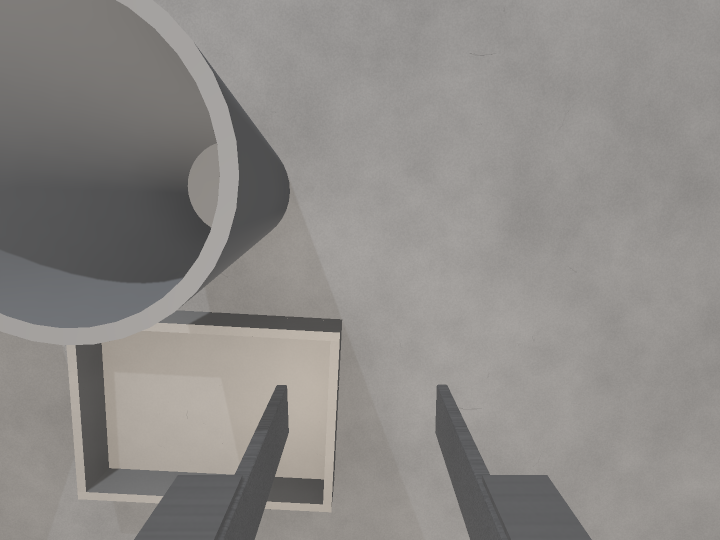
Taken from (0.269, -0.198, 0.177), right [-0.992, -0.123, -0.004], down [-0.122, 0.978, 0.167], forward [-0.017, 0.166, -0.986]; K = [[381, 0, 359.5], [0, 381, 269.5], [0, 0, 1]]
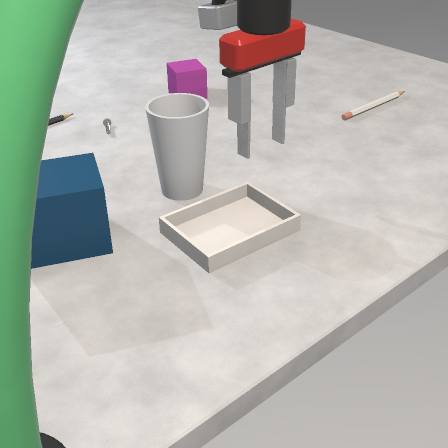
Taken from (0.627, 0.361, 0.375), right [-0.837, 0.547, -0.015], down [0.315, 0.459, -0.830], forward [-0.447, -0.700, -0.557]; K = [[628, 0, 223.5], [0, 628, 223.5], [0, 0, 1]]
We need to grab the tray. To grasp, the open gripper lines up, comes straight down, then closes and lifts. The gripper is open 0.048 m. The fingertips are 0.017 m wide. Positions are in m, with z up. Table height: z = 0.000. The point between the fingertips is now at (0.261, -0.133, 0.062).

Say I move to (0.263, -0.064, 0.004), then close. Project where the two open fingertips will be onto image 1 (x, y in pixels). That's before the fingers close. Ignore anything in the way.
(294, 472) and (388, 472)

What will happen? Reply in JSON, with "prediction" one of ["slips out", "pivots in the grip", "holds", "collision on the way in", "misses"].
{"prediction": "collision on the way in"}
